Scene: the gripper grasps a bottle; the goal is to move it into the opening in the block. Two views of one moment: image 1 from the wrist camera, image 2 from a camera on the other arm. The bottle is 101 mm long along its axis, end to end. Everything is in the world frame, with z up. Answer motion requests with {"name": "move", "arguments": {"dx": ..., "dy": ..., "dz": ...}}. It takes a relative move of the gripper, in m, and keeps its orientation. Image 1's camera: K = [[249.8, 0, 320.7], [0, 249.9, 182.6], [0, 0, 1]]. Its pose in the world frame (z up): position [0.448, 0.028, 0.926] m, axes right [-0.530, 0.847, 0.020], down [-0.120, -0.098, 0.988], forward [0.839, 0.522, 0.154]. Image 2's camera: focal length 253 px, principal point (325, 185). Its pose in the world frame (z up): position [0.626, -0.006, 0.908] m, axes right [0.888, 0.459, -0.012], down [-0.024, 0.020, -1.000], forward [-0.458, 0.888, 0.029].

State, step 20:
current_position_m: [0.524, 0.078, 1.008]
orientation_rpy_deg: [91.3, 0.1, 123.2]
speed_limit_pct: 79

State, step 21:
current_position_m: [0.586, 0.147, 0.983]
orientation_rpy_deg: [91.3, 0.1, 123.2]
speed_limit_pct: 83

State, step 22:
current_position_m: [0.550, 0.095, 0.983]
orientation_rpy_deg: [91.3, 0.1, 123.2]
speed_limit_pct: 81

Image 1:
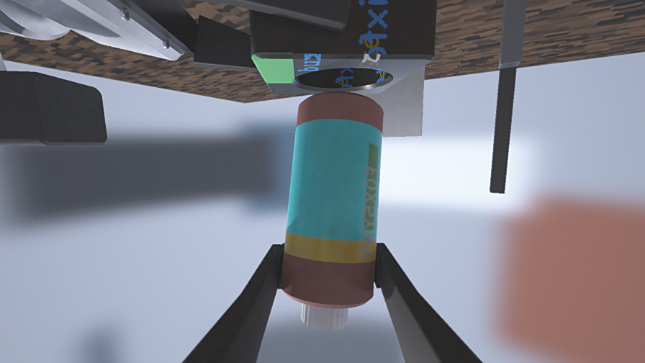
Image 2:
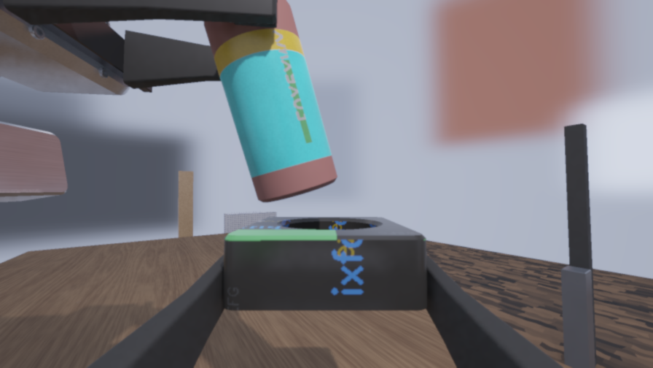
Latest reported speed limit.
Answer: 81%
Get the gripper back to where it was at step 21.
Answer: {"name": "move", "arguments": {"dx": 0.036, "dy": 0.052, "dz": 0.000}}
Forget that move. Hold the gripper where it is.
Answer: {"name": "move", "arguments": {"dx": 0.000, "dy": 0.000, "dz": 0.000}}
